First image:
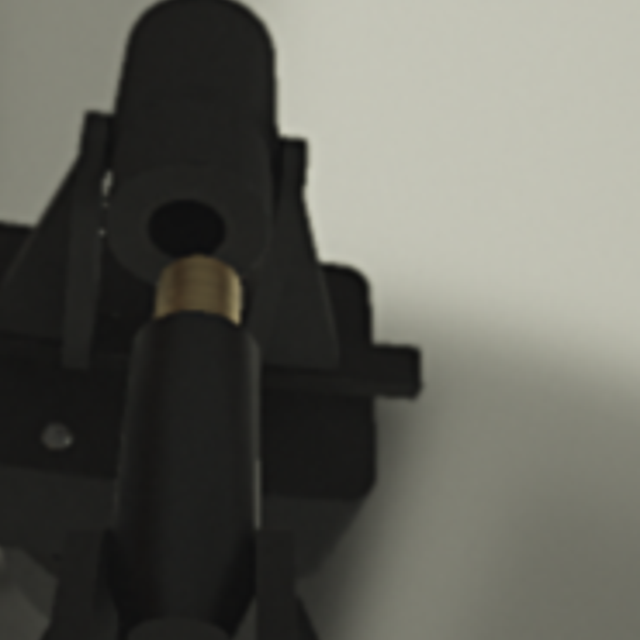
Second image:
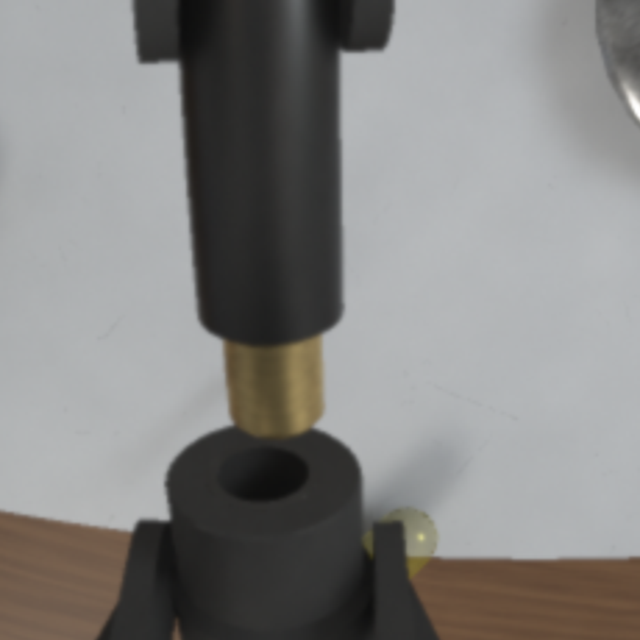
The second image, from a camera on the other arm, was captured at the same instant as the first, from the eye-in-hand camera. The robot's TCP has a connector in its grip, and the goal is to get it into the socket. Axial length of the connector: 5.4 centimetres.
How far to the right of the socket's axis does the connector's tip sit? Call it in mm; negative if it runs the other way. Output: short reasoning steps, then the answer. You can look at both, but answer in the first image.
Tip at (199, 279), socket at (186, 230)
Gap along the axis ≈ 8.5 mm
Pushed straight in, it lands at (201, 238)
Its miss has a component of 15.7 px to the right
Scale that way ≈ 7.27 px/mm
Offset = 15.7 / 7.27 = 2.2 mm
Answer: 2.2
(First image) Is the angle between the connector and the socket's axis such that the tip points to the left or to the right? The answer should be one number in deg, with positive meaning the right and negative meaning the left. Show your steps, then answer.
Tip at (199, 279)
50 mm back along its center line: (181, 605)
If it were straight, that would be at (181, 605)
The difference has a component of 0.0 px to the left
At about 10.07 px/mm, that's 0.0 / 10.07 = 0.0 mm
Its back end leans asin(0.0 / 50) = 0° that way
Answer: 0
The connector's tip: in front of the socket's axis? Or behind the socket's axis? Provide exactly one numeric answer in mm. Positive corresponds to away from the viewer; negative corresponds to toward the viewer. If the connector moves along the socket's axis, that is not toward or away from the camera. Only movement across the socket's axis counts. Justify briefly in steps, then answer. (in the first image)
The first image: tip at (199, 279), socket at (186, 230)
The second image: tip at (277, 420), socket at (262, 473)
Let g be the gap along the axis, d the offset away from the first image's camera, and s the offset to the right in the first image
s ≈ 2.2 mm
In the first image it looks 6.4 mm out along the axis: 0.64 g + 0.77 d - 0.01 s = 6.4
In the second image it looks 5.9 mm out along the axis: 0.79 g - 0.61 d - 0.03 s = 5.9
Solving: g = 8.5 mm, d = 1.3 mm
Answer: 1.3
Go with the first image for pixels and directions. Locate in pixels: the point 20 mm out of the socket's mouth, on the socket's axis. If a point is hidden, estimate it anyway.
(178, 331)
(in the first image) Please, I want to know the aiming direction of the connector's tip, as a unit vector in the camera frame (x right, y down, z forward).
[0.00, -0.51, 0.86]
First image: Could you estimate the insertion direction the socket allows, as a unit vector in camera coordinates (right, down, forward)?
[0.00, -0.51, 0.86]
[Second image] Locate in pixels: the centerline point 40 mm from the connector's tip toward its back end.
(259, 64)
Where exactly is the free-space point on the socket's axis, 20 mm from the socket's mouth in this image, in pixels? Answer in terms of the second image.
(251, 326)
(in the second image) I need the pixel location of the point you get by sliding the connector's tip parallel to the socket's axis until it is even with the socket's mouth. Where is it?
(281, 479)
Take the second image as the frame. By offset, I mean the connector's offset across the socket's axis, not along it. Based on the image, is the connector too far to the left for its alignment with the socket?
No
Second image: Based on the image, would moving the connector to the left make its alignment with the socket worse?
No
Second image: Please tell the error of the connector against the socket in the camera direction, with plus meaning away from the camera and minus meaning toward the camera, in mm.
-1.4 mm
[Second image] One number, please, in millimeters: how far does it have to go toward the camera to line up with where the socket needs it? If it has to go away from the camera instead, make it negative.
-1.4 mm
